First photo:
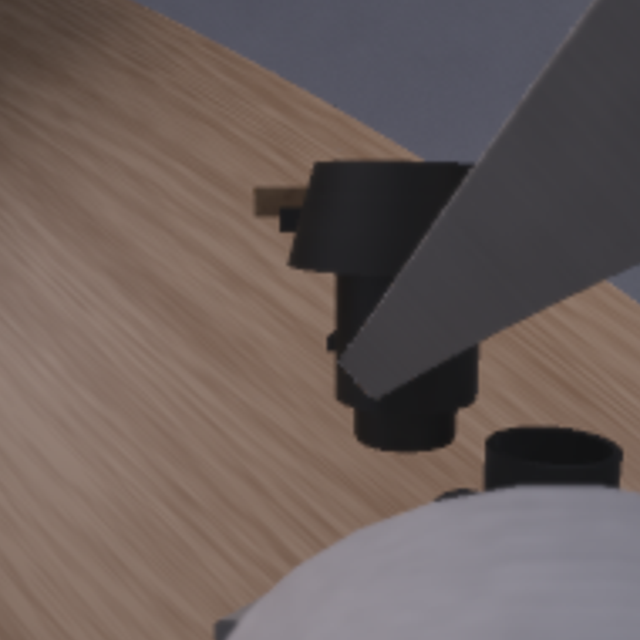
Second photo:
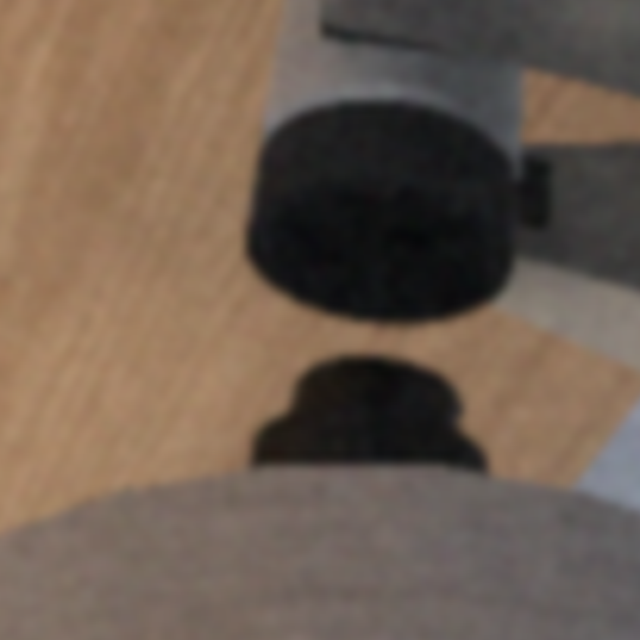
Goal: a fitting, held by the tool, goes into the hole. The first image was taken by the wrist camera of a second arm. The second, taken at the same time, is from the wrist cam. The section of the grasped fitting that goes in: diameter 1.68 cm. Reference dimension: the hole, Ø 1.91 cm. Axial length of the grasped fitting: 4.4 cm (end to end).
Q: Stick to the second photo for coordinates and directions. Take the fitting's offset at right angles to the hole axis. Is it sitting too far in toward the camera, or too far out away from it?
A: Too far out away from it
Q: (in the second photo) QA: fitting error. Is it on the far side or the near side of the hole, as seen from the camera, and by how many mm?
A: Far side, 24.4 mm
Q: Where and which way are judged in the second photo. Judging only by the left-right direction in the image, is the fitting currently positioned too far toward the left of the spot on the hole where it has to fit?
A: No
